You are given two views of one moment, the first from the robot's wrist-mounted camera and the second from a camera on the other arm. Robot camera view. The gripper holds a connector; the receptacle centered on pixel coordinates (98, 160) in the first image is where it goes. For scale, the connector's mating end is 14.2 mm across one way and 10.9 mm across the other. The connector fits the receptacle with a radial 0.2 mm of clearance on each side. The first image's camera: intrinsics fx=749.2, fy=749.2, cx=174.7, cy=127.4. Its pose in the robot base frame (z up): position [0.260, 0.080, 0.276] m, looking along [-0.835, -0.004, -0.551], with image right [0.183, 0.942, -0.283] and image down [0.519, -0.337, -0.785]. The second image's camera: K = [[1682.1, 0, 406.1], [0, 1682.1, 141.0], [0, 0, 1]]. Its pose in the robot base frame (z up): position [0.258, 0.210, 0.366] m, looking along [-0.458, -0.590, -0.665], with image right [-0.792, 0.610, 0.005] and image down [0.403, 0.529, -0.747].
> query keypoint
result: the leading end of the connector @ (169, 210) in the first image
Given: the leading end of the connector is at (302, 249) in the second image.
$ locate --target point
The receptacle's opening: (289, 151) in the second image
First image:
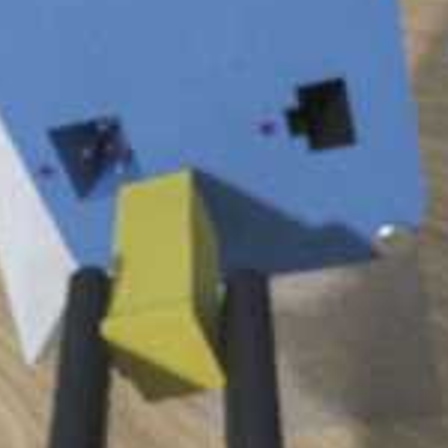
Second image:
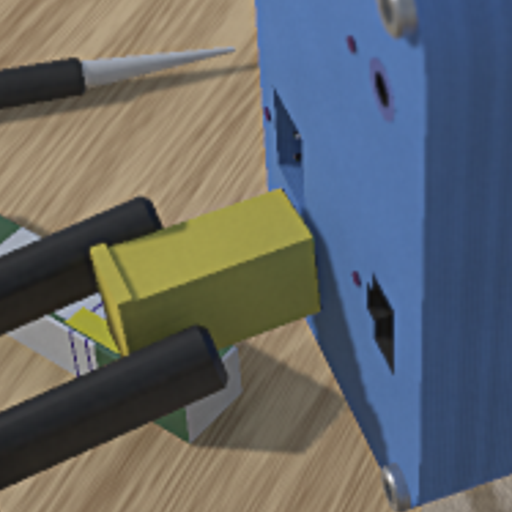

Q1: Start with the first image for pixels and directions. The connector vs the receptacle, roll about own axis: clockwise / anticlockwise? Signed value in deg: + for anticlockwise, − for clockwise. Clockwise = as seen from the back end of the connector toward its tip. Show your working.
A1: Across its tip, its midline runs from (136, 218) to (203, 202)
Matched to the receptacle, that would run from (135, 217) to (203, 203)
So it's rolled about 2° anticlockwise
Answer: +2
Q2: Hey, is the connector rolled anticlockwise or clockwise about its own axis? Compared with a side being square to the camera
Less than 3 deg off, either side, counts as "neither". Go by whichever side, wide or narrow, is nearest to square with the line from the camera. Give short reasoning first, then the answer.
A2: Across its tip, its midline runs from (136, 218) to (203, 202)
Square to the camera, that would run from (133, 210) to (205, 211)
So it's rolled about 19° anticlockwise
Answer: anticlockwise
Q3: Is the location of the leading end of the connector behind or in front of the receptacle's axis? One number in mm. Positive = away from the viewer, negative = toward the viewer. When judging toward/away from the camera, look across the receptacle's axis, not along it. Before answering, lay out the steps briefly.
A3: The first image: tip at (169, 210), receptacle at (98, 160)
The second image: tip at (302, 249), receptacle at (289, 151)
Let g be the gap along the axis, d the offset away from the first image's camera, and s the offset to the right in the first image
s ≈ 11.9 mm
In the first image it looks 5.0 mm out along the axis: 0.64 g + 0.77 d - 0.06 s = 5.0
In the second image it looks 1.7 mm out along the axis: 0.97 g + 0.21 d - 0.08 s = 1.7
Solving: g = 1.4 mm, d = 6.3 mm
Answer: +6.3
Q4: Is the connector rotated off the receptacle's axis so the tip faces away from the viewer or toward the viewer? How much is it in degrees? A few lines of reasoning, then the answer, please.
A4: If it were straight, the connector would be seen about 43° from end-on
It's seen about 43° from end-on
Its back end leans 43 - 43 = 0°
Answer: 0 deg
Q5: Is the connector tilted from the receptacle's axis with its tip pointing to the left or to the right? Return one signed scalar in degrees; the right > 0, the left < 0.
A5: -4
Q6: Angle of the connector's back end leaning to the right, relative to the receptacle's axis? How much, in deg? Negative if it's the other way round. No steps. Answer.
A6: +4
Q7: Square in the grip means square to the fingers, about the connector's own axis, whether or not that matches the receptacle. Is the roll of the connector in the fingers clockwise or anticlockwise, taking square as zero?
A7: anticlockwise
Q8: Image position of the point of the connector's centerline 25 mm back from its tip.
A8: (167, 347)
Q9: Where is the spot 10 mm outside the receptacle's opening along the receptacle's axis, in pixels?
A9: (87, 205)
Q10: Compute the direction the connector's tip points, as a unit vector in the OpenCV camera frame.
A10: [0.00, -0.60, 0.80]
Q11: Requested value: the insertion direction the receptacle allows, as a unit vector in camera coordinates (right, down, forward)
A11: [0.07, -0.59, 0.81]
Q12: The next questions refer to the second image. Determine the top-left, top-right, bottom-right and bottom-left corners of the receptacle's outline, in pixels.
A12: (273, 85), (301, 136), (305, 217), (278, 165)
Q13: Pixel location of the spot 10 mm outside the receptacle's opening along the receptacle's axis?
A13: (218, 170)
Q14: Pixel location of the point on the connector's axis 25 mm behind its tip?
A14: (128, 312)
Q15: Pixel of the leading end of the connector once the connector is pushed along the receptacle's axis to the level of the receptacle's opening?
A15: (312, 246)
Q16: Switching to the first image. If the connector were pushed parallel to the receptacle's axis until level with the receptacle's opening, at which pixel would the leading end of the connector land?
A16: (170, 204)
